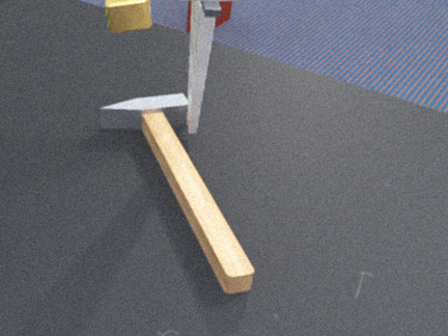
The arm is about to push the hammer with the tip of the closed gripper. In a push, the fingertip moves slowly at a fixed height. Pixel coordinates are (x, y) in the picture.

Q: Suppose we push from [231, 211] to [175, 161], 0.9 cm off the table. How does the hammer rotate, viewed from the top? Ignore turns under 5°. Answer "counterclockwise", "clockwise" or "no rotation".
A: clockwise
